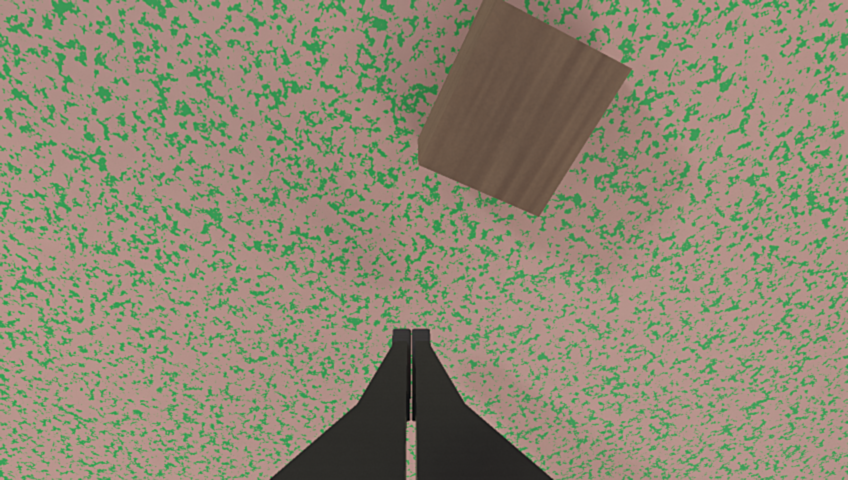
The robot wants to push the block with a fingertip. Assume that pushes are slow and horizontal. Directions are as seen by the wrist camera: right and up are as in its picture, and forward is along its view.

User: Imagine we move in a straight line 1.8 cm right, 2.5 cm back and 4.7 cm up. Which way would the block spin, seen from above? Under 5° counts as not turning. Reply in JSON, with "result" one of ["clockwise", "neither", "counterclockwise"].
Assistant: {"result": "neither"}

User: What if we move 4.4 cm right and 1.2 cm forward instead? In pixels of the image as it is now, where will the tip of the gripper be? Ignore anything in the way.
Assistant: (558, 334)

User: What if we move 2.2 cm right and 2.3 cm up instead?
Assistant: (491, 260)

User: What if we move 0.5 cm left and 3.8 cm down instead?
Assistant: (392, 477)
